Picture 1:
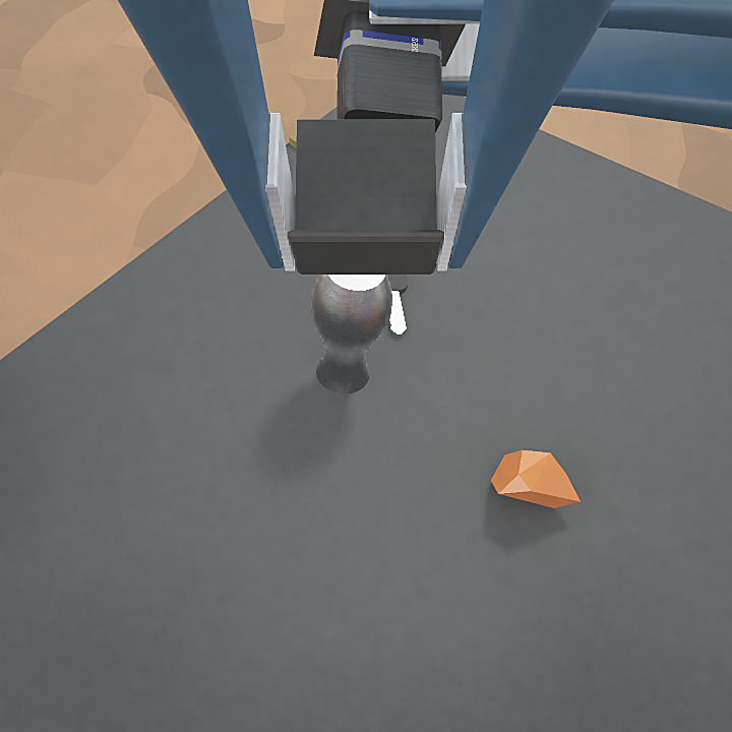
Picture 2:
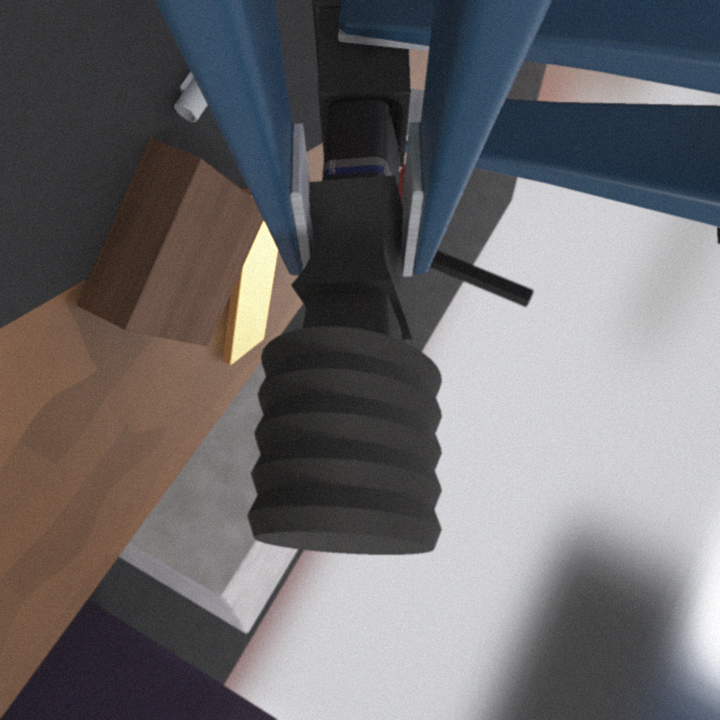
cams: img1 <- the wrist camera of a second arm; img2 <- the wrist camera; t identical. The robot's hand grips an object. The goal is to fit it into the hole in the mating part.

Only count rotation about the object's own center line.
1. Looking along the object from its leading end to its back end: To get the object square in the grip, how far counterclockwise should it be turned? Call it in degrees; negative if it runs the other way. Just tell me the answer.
10.8

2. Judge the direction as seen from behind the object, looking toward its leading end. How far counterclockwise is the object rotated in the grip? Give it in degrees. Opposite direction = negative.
10.8

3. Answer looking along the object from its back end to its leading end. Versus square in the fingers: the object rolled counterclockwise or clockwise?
Counterclockwise

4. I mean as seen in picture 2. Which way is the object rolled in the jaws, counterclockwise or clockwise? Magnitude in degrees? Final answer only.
Counterclockwise, 10.8 deg
